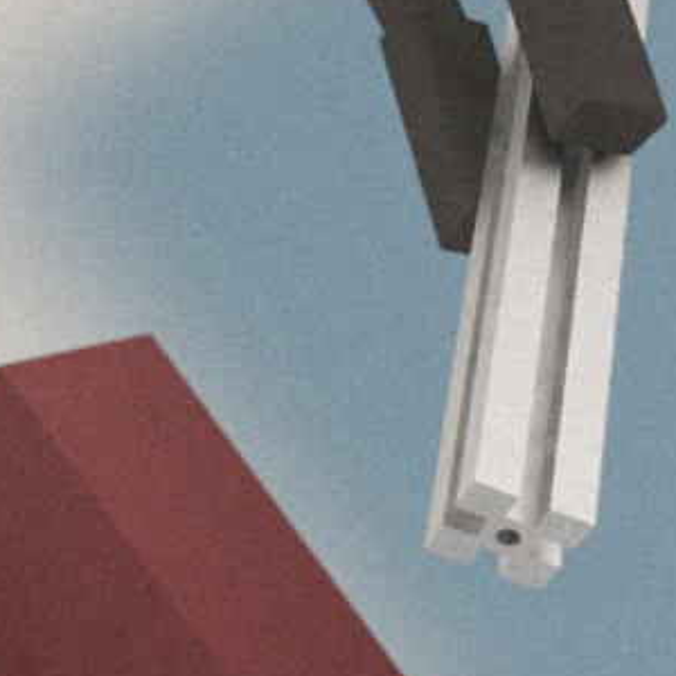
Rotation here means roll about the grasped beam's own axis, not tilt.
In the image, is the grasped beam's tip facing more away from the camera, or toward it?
Toward

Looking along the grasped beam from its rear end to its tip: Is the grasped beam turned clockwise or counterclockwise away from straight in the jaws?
Clockwise

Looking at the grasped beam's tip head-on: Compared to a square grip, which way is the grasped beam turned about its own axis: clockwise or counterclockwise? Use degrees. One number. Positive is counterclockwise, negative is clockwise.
+11

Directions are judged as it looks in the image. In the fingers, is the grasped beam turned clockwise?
No
